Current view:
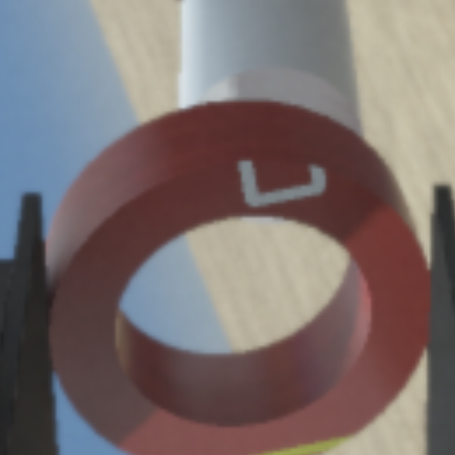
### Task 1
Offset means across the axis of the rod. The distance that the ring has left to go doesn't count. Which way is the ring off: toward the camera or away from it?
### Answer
Away from the camera, 4 mm.
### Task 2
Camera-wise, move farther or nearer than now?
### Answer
Nearer
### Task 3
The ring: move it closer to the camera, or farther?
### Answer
Closer
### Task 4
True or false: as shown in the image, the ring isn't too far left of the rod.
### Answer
False
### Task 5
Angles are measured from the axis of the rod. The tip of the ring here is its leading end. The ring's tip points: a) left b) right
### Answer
a
